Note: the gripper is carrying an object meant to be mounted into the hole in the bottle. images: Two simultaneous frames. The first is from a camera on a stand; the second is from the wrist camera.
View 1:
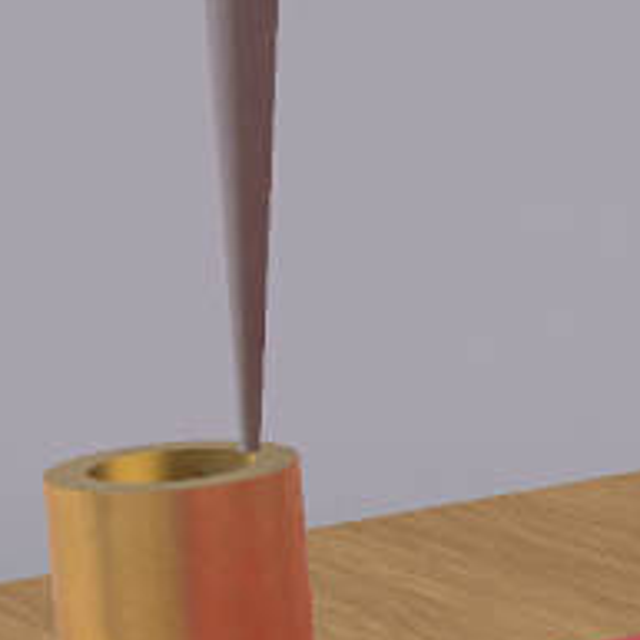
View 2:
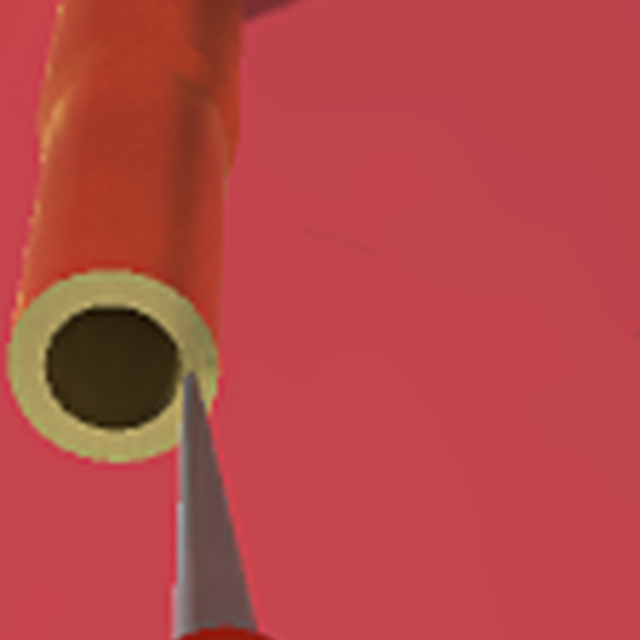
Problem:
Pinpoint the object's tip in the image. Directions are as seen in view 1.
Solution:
[250, 450]
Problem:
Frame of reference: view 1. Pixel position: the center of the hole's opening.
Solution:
[171, 465]
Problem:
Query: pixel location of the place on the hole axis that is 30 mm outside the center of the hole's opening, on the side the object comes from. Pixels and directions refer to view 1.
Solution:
[137, 87]
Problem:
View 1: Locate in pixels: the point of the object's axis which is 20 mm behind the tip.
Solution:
[244, 197]
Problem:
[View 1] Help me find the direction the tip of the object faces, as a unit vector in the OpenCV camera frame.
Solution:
[0.00, 0.98, 0.22]
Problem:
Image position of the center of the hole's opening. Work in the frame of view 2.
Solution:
[113, 369]
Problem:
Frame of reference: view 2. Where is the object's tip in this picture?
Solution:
[191, 380]
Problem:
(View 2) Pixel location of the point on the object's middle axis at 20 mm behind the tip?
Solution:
[201, 486]
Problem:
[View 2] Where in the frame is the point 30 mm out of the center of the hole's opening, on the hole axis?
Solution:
[96, 533]
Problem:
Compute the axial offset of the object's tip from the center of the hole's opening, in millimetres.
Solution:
1.4
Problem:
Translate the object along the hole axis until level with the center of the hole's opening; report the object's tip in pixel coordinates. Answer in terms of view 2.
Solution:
[191, 372]
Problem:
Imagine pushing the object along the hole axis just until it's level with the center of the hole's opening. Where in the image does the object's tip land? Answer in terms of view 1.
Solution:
[251, 468]
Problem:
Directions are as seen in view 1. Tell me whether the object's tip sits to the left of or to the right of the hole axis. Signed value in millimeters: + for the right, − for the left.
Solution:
+6.2
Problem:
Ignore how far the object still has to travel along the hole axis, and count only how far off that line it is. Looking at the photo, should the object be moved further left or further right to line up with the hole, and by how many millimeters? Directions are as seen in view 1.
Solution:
Further left, 6.2 mm
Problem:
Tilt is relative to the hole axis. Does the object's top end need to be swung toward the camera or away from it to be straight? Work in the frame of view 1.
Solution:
The top end needs to be swung away from the camera.
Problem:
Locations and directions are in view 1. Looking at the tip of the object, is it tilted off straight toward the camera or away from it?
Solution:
Away
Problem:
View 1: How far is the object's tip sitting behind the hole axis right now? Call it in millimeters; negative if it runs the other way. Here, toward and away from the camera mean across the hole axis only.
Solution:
-4.1
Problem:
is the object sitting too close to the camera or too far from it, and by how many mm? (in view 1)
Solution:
too close to the camera, 4.1 mm
